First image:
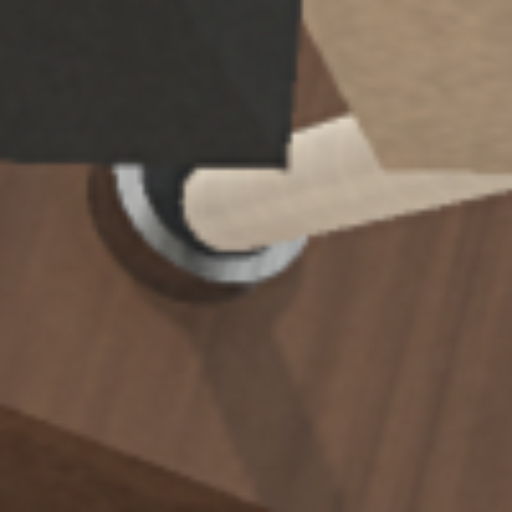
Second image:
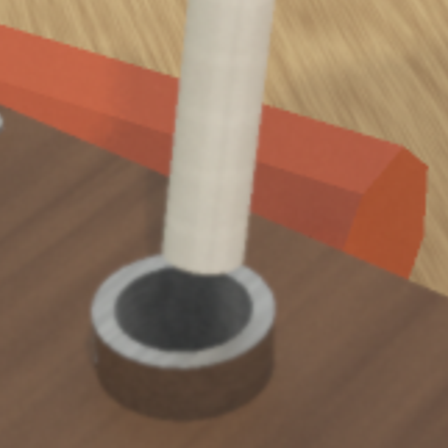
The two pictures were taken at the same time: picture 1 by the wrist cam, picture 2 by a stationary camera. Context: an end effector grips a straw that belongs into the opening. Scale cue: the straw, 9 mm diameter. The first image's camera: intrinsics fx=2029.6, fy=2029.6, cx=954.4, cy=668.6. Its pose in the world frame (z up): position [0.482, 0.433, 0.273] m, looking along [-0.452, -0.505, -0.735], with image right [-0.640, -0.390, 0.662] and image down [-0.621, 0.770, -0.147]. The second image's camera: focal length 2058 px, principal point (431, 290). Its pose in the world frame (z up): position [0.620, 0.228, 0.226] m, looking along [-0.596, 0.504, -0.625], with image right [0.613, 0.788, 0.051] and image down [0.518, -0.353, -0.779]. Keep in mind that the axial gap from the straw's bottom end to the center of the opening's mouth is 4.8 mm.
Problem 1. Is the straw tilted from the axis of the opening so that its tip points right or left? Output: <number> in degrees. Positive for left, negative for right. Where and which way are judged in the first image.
-1
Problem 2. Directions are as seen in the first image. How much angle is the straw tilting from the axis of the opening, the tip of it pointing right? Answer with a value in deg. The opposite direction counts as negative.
1
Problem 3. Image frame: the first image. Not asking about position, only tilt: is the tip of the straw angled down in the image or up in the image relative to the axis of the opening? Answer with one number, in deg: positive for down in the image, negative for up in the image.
-13
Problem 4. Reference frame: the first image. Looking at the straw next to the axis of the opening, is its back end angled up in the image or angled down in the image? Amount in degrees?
Down, 13 degrees
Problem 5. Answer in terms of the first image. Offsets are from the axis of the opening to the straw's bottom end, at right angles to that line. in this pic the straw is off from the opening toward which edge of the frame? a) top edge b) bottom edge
b
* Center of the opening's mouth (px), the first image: (217, 185)
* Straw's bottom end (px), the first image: (228, 206)
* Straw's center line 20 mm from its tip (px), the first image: (306, 184)
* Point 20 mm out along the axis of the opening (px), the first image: (301, 116)
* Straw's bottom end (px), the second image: (202, 255)
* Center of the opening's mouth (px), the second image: (183, 308)
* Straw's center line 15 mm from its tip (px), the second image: (216, 132)
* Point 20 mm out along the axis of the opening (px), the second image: (178, 161)
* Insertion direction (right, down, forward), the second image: [-0.05, 0.78, 0.63]
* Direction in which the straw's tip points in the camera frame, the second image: [-0.15, 0.88, 0.45]
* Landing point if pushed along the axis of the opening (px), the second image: (203, 288)
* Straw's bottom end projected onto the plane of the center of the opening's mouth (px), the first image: (209, 221)
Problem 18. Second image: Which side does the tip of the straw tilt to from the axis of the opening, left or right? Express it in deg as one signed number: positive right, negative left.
-7
